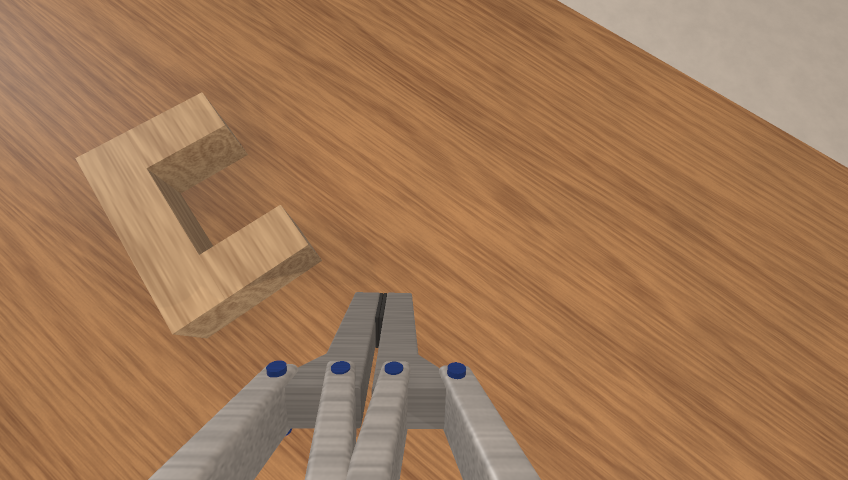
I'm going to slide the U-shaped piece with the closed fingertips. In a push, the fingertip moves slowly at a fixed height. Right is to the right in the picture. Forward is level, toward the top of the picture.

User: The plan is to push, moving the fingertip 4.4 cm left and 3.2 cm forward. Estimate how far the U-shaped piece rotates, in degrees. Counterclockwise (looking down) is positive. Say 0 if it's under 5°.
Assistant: 11

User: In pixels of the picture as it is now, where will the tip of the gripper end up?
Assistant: (274, 223)

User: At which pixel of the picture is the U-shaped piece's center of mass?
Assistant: (193, 218)
